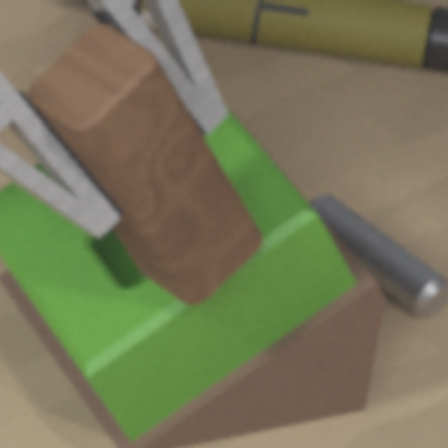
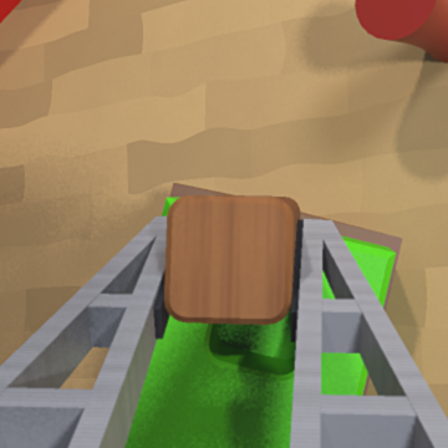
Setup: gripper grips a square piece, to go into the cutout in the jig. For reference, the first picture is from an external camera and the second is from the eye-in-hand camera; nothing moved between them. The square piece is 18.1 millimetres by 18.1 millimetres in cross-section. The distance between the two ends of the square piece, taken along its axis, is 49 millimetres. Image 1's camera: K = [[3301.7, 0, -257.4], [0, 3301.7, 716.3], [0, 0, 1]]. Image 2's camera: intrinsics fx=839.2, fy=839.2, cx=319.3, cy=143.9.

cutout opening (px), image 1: (146, 232)
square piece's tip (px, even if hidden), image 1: (203, 256)
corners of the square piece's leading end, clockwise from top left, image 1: (142, 269), (209, 206), (265, 243), (197, 308)
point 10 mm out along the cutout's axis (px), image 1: (124, 196)
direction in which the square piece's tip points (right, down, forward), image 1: [0.48, 0.52, 0.71]
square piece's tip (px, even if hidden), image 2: (254, 241)
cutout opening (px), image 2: (260, 323)
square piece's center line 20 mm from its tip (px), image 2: (245, 247)
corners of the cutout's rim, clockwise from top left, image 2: (226, 266), (316, 288), (294, 380), (204, 357)
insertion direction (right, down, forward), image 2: [0.00, 0.06, 1.00]
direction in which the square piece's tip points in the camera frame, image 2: [0.00, 0.06, 1.00]
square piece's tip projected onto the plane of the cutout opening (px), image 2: (255, 240)
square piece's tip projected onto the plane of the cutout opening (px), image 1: (208, 264)

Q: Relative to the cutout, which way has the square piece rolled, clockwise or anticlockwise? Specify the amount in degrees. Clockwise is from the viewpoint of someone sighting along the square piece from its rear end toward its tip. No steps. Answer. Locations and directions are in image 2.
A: 12 degrees anticlockwise

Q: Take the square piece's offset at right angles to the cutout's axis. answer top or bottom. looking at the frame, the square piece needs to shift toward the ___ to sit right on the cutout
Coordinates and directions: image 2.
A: bottom

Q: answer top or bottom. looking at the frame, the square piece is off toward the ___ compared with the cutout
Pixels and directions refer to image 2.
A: top

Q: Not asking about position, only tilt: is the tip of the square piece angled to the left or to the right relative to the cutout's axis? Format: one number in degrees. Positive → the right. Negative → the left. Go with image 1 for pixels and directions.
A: 0
